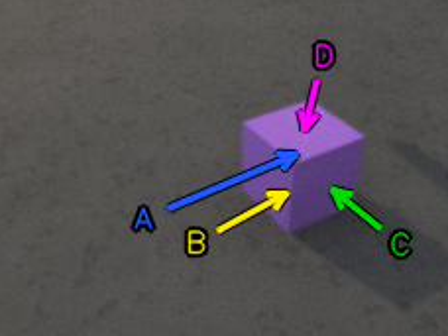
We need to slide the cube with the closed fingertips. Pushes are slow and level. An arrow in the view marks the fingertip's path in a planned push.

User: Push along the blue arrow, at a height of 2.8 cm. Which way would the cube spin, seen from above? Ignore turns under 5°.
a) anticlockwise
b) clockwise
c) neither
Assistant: a
